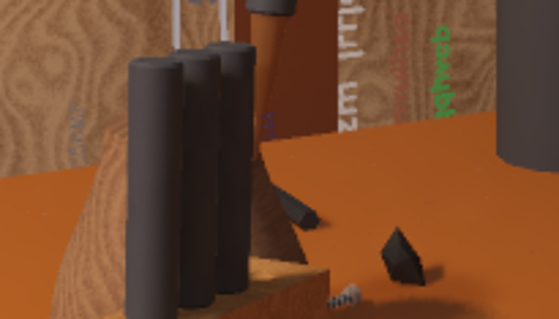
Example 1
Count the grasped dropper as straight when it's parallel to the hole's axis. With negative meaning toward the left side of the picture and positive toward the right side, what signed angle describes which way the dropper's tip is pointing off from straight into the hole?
-4.4°
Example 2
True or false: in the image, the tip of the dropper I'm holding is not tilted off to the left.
False
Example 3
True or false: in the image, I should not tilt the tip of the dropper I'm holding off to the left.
True
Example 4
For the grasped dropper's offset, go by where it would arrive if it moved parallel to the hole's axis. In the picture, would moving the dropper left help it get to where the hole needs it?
No
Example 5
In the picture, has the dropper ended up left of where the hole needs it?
Yes
